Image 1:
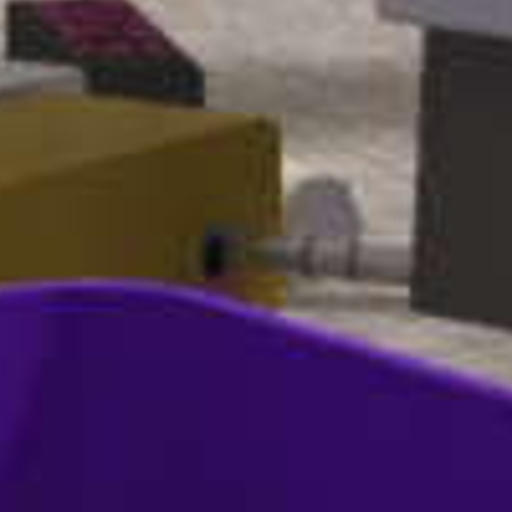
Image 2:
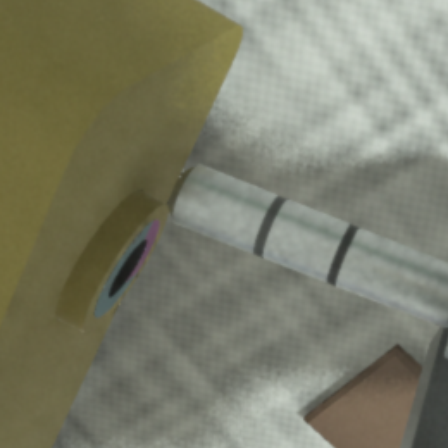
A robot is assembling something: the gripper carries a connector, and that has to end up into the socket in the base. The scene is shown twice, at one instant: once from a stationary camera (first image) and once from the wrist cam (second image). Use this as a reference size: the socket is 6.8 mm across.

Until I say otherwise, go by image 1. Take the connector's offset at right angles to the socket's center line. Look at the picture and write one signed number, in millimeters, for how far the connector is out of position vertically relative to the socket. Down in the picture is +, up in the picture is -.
-2 mm
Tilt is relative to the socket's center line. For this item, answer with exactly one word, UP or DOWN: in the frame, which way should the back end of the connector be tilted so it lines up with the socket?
DOWN
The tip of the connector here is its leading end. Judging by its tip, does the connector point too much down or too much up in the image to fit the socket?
down
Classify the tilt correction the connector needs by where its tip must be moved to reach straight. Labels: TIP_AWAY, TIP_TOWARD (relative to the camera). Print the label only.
TIP_AWAY
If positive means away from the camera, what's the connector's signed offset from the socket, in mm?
+10 mm
